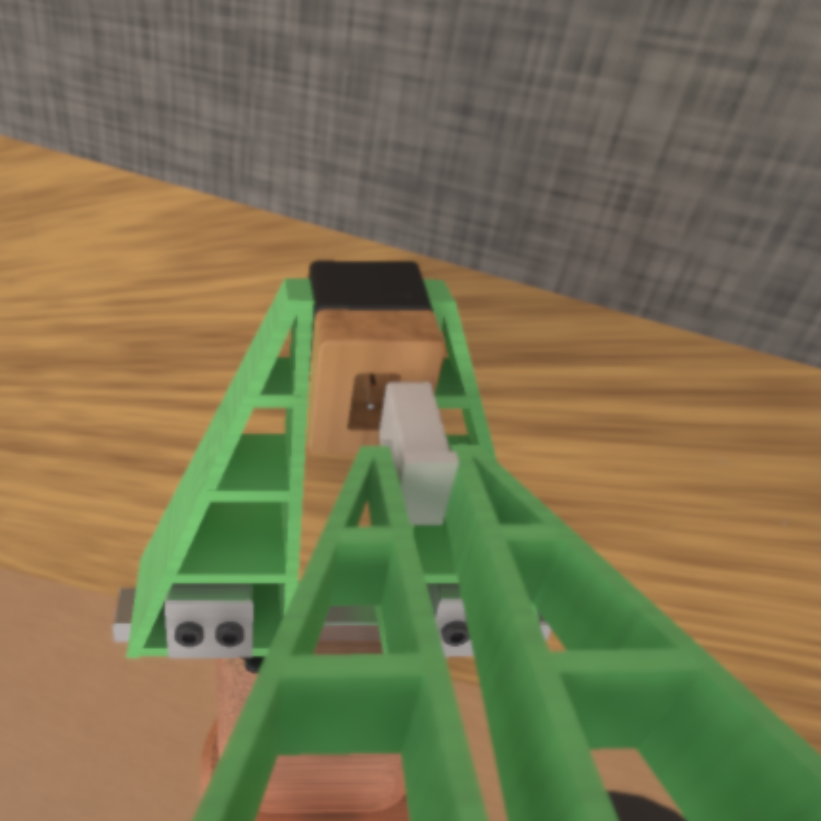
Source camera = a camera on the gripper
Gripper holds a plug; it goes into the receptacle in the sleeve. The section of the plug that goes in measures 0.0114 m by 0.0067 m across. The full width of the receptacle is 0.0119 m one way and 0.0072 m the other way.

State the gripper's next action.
Move the plug 4.4 mm left and 1.8 mm closer to the camera. Then push it straight in.
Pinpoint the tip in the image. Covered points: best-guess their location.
[404, 409]
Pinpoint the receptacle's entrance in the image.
[373, 403]
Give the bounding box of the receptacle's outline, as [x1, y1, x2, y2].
[346, 373, 402, 430]
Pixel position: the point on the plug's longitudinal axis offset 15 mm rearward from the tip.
[420, 479]
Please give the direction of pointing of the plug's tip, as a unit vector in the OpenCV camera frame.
[-0.02, -0.70, 0.71]
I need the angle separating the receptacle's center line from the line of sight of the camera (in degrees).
42 deg
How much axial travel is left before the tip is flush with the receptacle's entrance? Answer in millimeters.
1.0 mm
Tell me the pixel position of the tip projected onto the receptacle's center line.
[374, 407]
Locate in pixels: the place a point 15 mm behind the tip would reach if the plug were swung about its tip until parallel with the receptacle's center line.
[420, 479]
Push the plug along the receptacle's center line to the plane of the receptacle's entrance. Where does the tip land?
[403, 405]
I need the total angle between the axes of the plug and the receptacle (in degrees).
0 deg
